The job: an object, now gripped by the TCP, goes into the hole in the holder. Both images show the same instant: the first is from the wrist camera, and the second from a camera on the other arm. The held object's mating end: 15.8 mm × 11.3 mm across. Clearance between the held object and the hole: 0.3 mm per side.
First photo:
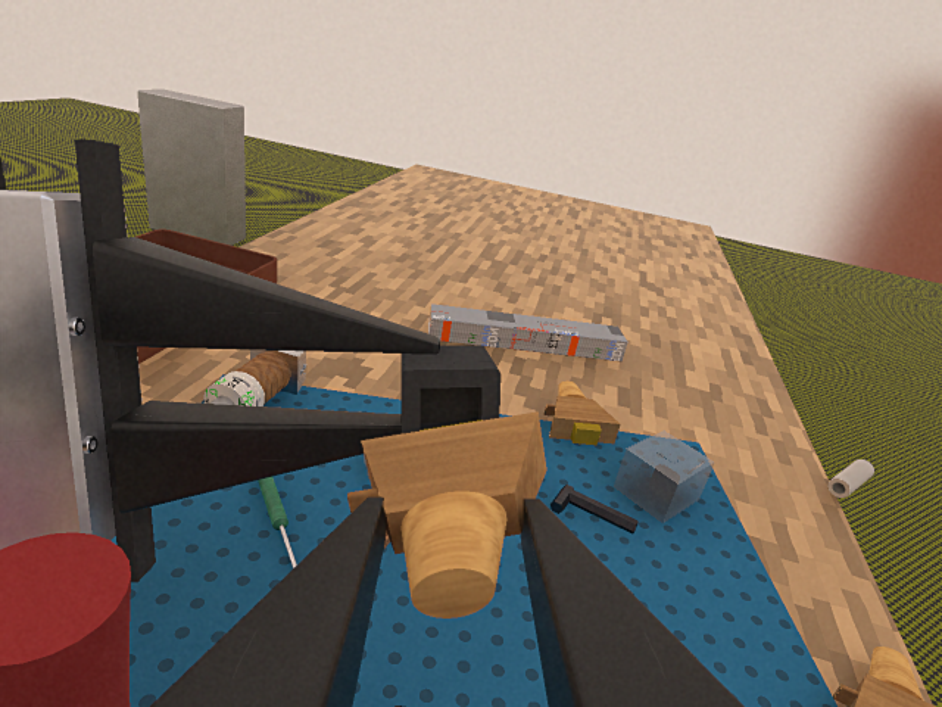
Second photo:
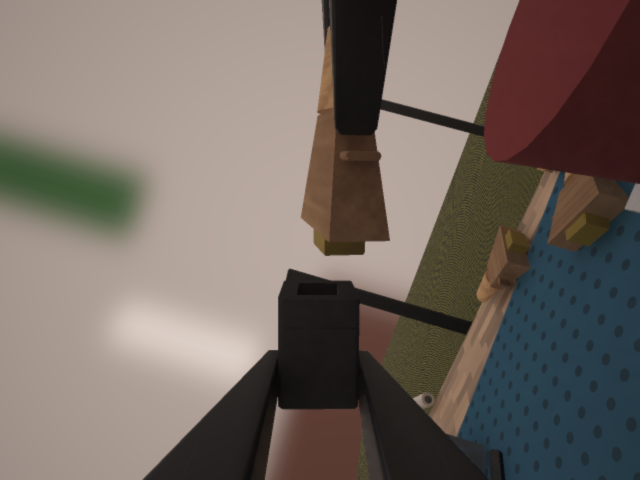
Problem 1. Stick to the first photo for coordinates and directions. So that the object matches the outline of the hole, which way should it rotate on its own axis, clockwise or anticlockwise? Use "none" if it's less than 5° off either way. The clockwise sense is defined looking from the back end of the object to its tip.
Clockwise

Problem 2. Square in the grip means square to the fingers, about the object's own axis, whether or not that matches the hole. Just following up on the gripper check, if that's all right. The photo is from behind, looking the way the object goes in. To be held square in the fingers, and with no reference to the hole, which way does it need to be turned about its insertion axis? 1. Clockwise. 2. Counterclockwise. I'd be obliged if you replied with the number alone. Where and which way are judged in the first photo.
1

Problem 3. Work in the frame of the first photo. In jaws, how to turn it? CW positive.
+11°

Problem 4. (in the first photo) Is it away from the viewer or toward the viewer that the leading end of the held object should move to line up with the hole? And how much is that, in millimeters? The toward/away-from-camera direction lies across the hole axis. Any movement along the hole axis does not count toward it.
Toward, 5.4 mm

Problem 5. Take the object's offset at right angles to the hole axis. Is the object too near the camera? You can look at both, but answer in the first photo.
No

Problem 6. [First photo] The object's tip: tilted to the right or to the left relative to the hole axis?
Right
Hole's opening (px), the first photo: x=451, y=409
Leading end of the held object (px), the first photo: x=455, y=445
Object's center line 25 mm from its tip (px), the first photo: x=454, y=491
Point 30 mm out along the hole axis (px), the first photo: x=462, y=452
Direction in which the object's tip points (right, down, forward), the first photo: [-0.02, -0.24, 0.97]
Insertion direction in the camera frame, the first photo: [-0.12, -0.23, 0.97]
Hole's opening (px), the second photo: x=318, y=288
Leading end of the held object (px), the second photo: x=337, y=249
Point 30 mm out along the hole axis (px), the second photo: x=318, y=185
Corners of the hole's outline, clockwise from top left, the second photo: x=298, y=283, x=336, y=283, x=340, y=295, x=296, y=295
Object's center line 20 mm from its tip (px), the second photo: x=339, y=179
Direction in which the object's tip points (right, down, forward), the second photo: [-0.02, 0.98, 0.19]
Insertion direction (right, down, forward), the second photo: [-0.01, 1.00, 0.09]
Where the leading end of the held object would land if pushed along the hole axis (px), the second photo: x=337, y=288
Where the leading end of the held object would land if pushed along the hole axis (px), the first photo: x=451, y=429
